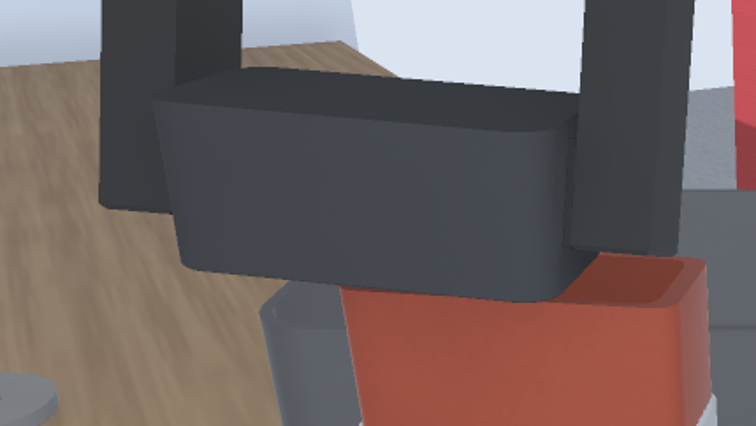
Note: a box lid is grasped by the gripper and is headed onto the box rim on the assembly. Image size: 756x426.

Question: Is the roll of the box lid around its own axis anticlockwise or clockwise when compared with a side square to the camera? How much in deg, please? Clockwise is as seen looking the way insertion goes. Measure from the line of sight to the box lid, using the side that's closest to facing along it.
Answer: 26° clockwise
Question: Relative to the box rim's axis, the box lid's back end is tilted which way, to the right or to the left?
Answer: Right
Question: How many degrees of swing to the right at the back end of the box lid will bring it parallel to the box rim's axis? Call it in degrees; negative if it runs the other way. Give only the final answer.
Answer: -3
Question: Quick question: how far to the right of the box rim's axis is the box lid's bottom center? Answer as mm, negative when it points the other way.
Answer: -17.7
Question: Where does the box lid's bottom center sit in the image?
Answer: (398, 257)
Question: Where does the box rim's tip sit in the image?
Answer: (527, 273)
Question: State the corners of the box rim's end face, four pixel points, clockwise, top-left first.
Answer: (330, 289), (400, 241), (710, 258), (674, 309)
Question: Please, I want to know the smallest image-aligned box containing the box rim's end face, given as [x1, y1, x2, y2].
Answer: [330, 241, 710, 309]
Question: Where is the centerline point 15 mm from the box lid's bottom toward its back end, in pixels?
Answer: (387, 153)
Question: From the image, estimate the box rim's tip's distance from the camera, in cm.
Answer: 19.3 cm
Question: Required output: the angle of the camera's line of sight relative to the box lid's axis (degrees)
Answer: 72
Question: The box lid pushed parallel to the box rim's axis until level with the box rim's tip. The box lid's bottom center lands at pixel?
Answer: (401, 282)
